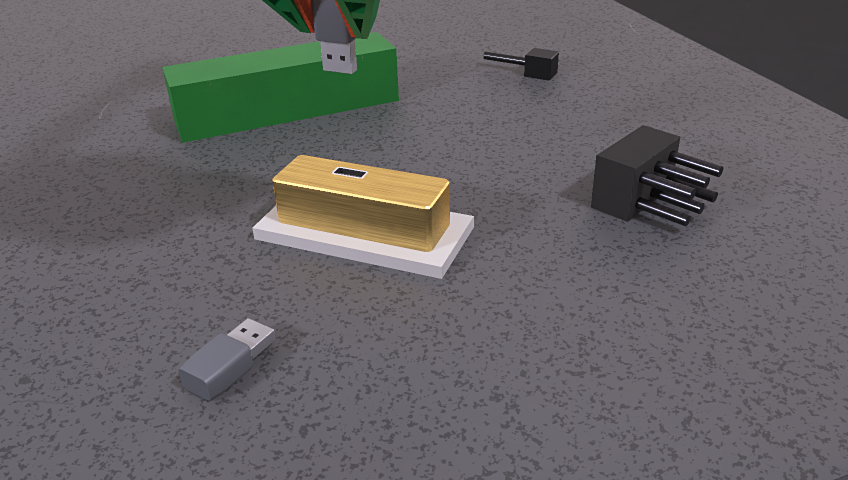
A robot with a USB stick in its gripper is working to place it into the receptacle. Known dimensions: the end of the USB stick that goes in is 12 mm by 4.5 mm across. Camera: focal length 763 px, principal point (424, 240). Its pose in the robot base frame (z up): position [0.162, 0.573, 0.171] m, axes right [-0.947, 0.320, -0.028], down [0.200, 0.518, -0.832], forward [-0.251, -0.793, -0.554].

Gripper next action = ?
It's lined up and straight, so slide it straight in.
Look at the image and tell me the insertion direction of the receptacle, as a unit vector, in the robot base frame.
[0.00, 0.00, -1.00]
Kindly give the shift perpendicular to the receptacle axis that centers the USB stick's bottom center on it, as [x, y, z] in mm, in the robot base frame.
[0.0, 0.0, 0.0]
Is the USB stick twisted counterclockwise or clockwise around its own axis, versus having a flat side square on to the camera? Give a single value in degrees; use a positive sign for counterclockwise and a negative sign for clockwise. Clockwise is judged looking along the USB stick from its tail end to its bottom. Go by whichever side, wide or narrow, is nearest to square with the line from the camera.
-29
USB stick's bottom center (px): (340, 70)
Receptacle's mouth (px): (349, 172)
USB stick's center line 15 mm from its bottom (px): (336, 30)
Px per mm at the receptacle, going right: 2.5
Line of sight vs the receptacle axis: 62 degrees
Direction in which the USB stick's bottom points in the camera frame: [0.03, 0.83, 0.56]
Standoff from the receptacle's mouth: 42.7 mm
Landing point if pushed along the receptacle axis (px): (349, 172)
